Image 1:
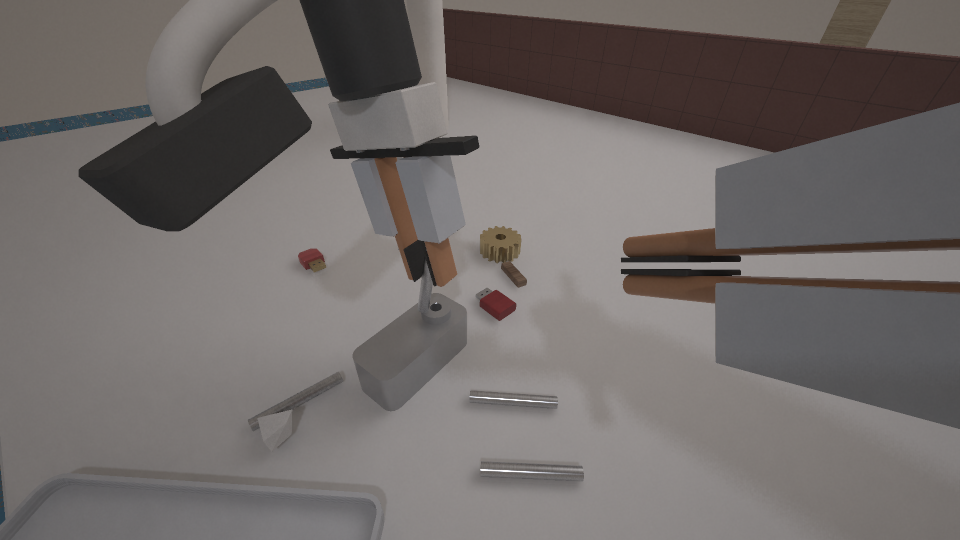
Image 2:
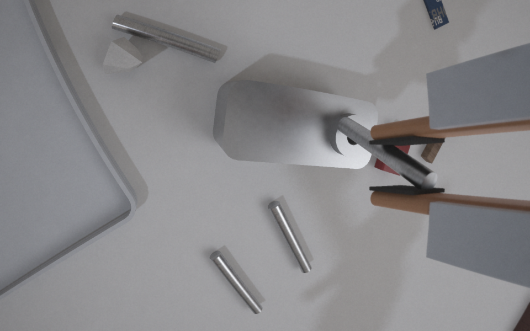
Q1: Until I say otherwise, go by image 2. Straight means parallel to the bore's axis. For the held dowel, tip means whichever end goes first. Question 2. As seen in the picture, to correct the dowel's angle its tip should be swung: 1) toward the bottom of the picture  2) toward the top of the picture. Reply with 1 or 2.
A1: 1

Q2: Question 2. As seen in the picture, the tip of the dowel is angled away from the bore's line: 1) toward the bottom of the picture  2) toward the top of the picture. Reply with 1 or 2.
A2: 2

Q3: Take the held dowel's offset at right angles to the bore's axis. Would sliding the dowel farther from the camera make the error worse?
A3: No

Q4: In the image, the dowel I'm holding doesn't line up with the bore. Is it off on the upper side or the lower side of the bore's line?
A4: upper

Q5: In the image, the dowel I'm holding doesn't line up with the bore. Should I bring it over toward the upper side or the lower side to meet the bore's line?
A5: lower

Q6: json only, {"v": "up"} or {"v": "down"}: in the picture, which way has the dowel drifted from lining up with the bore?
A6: {"v": "up"}

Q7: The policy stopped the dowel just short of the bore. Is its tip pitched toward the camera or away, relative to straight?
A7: Its tip is pitched toward the camera.
